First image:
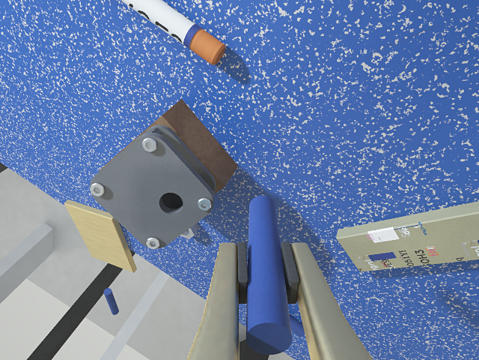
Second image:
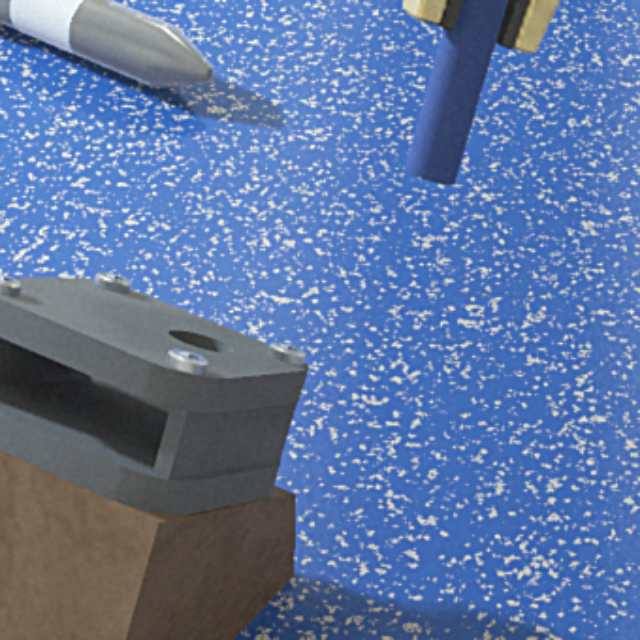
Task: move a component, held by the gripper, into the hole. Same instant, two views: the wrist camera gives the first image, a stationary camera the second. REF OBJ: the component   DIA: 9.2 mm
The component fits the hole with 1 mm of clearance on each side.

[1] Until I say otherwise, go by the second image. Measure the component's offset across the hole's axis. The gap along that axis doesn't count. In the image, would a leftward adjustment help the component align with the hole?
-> Yes

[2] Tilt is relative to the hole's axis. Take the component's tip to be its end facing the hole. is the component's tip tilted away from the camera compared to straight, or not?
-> yes

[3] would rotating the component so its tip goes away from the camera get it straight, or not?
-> no

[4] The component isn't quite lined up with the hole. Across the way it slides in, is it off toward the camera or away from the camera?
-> away
